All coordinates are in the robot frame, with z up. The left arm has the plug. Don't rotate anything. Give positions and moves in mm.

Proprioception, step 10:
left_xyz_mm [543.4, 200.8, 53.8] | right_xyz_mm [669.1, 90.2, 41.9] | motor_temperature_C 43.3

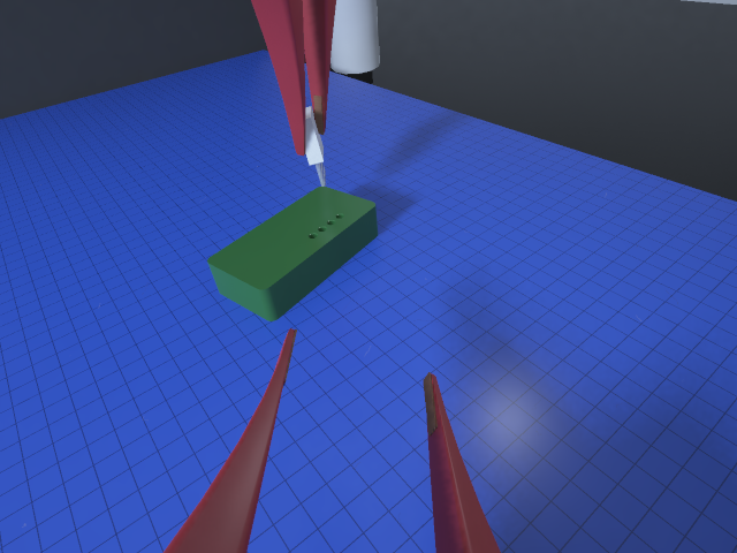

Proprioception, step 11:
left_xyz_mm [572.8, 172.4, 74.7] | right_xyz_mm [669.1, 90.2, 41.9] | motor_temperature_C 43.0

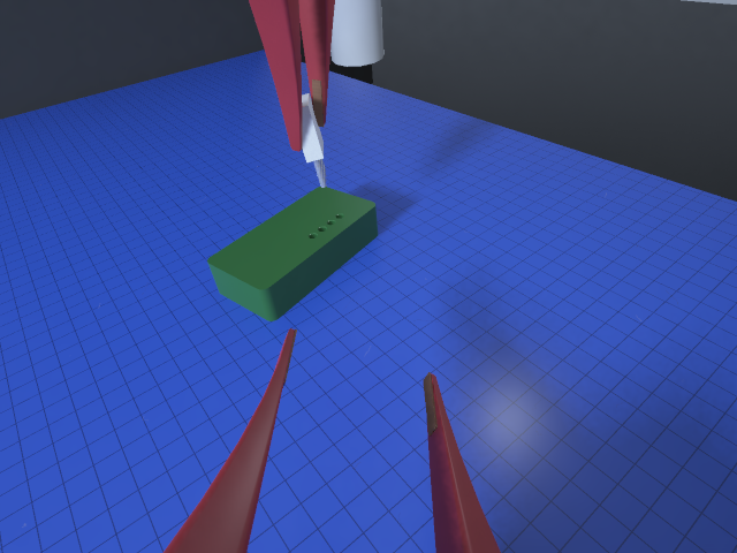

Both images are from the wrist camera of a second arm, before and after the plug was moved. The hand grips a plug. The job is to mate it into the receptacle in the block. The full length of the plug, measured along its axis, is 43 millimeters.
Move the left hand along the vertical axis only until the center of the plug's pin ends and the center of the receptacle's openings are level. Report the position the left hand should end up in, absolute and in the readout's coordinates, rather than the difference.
[572.8, 172.4, 47.2]
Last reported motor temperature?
43.0 C
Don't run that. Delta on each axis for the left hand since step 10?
[29.4, -28.4, 20.9]
